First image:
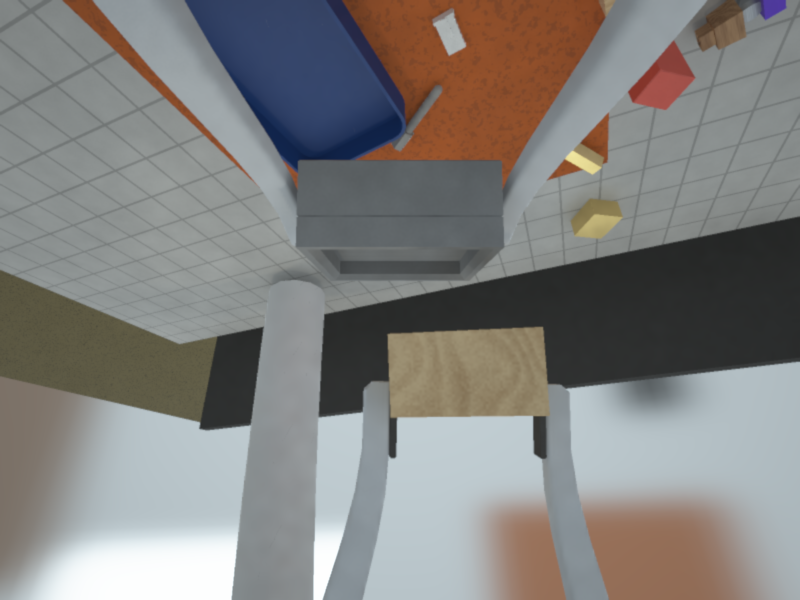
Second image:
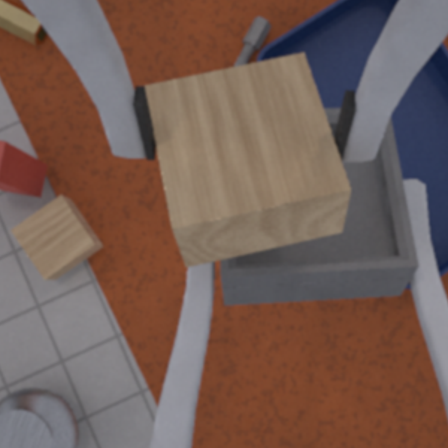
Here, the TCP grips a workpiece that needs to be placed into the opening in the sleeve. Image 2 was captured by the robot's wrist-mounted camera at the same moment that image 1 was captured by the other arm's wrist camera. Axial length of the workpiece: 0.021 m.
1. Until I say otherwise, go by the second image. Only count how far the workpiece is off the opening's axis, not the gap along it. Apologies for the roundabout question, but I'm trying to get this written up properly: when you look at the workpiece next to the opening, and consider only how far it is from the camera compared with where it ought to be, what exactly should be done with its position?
Move it farther from the camera
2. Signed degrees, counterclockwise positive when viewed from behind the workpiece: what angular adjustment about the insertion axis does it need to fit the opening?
-9.6
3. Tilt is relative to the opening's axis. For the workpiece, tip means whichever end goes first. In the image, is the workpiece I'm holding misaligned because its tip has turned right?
Yes
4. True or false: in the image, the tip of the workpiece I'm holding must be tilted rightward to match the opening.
False
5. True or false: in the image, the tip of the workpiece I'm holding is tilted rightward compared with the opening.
True
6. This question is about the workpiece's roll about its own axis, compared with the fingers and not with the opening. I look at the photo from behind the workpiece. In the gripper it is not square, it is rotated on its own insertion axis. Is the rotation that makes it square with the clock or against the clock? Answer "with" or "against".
with
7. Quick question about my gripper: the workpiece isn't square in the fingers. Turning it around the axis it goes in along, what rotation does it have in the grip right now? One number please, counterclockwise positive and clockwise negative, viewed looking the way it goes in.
13.4°
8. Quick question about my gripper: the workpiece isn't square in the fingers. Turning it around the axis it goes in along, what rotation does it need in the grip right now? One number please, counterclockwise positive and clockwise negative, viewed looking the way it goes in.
-13.4°
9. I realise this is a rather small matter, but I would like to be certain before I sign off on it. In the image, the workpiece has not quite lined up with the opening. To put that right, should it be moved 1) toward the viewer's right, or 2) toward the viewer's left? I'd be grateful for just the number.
1
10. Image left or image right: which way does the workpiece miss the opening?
Image left
